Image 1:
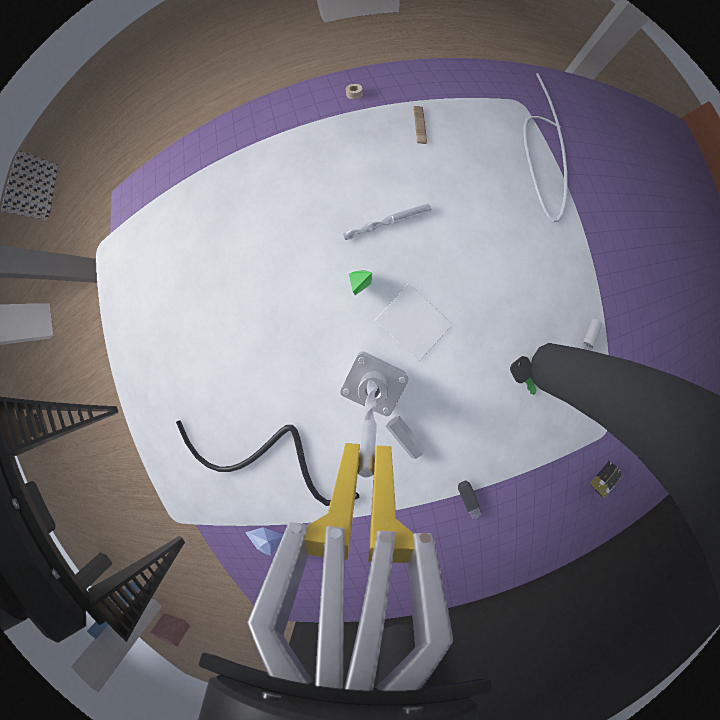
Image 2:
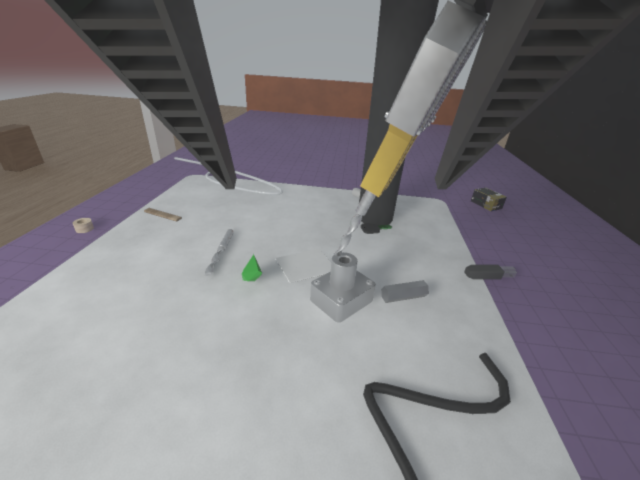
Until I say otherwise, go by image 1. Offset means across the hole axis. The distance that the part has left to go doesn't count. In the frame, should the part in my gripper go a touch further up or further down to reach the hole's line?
down
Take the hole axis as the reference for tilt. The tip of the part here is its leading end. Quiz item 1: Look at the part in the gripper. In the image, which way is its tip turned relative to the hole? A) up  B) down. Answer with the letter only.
A
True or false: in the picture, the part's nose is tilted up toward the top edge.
True
